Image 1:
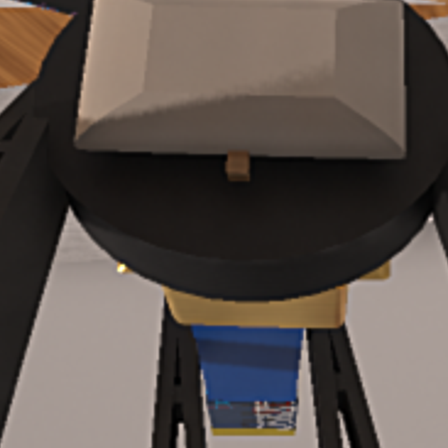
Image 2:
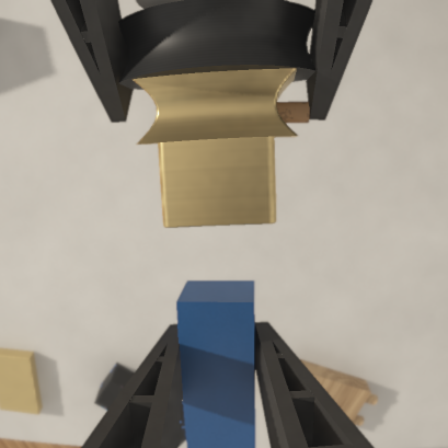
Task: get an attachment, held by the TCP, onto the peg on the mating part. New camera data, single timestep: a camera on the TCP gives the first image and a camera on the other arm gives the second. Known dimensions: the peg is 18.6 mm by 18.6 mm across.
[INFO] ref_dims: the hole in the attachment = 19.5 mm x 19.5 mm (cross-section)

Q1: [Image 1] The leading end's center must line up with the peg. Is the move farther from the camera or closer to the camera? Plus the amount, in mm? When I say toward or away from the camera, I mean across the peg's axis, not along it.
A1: farther, 3 mm

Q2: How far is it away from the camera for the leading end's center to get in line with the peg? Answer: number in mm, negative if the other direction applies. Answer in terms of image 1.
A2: 3

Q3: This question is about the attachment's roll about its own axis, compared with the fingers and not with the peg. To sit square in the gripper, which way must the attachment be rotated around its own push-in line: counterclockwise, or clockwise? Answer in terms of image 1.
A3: It must be rotated counterclockwise, by 3 degrees.

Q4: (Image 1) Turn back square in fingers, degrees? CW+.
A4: -3°

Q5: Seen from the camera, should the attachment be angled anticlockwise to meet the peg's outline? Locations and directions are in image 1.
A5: Yes

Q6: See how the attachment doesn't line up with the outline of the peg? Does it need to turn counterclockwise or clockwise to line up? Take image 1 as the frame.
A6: counterclockwise

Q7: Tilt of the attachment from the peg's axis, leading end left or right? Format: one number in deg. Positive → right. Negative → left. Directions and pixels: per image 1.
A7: 2

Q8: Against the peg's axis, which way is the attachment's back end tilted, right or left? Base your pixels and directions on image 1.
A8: left

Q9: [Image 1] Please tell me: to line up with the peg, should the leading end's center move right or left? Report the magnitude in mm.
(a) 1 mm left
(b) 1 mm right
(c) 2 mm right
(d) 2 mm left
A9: d

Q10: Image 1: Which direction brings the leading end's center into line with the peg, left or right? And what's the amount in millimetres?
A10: left, 2 mm
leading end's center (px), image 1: x=261, y=246
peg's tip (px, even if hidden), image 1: x=248, y=267
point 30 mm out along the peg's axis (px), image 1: x=245, y=198
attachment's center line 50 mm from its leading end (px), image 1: x=244, y=84
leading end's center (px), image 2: x=224, y=217
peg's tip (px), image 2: x=217, y=290
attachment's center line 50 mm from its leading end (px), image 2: x=216, y=10
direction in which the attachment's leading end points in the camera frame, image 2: [0.03, 0.95, 0.30]
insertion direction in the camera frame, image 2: [-0.01, 0.95, 0.30]
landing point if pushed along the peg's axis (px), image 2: x=225, y=294
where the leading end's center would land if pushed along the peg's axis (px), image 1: x=261, y=286

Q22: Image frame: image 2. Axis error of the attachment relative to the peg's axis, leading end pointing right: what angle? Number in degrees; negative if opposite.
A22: 2

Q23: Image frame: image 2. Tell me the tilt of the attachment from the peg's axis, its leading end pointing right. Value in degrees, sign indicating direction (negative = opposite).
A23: 2
